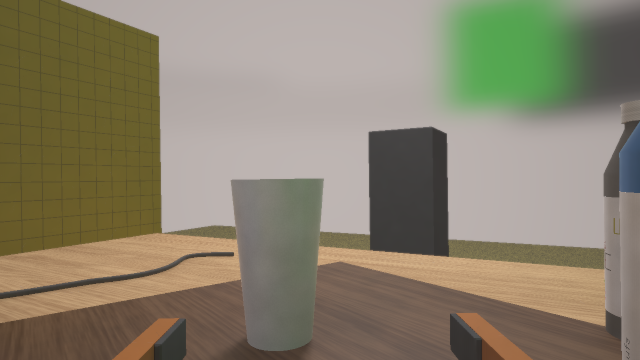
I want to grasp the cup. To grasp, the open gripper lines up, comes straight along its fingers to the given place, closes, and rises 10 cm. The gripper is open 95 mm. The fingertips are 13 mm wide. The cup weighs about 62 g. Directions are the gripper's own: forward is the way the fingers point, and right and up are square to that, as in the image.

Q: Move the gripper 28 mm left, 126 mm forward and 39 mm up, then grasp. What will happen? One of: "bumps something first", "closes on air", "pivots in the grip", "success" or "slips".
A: success

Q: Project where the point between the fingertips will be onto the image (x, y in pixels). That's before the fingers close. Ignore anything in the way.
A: (276, 205)
